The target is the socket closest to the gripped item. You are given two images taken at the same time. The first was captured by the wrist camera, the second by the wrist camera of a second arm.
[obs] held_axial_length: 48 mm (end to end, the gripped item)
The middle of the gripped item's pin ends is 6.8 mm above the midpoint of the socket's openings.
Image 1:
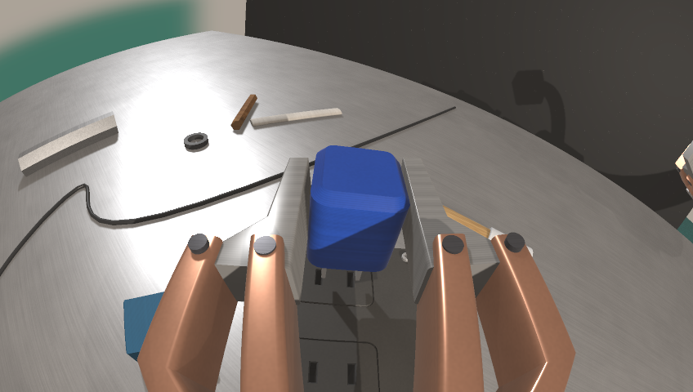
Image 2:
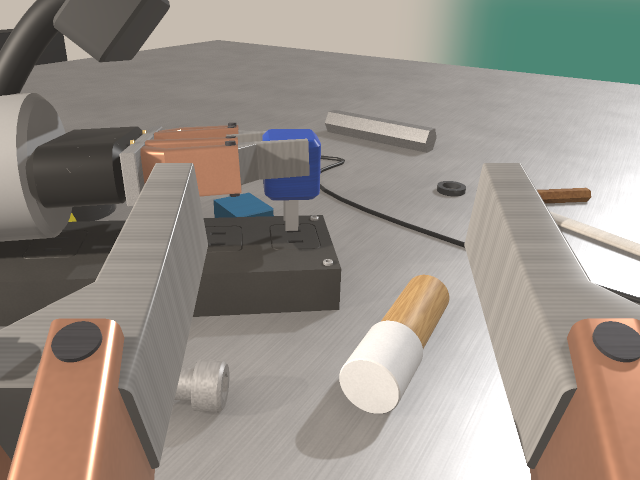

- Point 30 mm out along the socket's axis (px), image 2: (294, 181)
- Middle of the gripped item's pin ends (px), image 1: (340, 273)
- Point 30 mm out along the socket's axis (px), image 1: (344, 226)
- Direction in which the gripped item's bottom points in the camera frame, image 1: [-0.13, 0.76, 0.63]
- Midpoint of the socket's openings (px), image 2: (294, 236)
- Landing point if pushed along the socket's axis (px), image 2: (290, 237)

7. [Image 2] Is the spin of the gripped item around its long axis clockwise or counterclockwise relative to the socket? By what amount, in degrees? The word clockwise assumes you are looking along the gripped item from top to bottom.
0°
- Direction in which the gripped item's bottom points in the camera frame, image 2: [-0.03, 0.90, 0.43]

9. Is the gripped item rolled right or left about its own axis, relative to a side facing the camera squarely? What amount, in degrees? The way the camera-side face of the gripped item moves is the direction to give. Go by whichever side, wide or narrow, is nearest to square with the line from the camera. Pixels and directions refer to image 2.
5° right
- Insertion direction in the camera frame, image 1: [-0.13, 0.76, 0.63]
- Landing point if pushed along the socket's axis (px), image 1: (338, 282)

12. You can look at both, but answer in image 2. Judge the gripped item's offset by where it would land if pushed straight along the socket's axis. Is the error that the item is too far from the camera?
No
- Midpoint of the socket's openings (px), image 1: (334, 278)
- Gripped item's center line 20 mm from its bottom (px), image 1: (347, 238)

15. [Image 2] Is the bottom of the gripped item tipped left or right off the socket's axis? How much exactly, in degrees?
0°
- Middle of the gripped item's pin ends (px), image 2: (290, 225)

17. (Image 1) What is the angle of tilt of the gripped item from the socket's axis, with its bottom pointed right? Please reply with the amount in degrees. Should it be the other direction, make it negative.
0
